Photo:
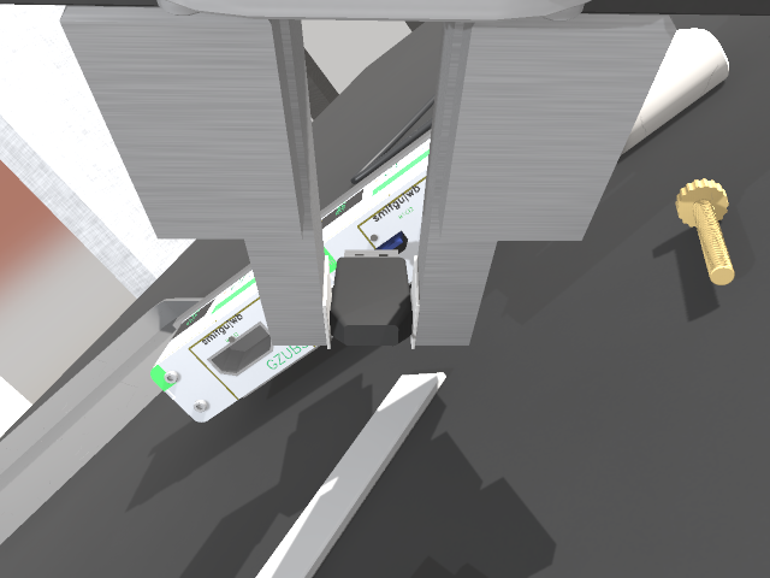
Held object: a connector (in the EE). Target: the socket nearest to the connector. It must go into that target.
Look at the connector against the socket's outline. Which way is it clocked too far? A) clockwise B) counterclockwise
A

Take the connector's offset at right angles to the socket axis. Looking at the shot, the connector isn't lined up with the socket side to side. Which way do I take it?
Right

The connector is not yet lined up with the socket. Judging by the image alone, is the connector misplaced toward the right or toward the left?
Toward the left

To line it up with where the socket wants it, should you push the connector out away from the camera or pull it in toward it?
Push out
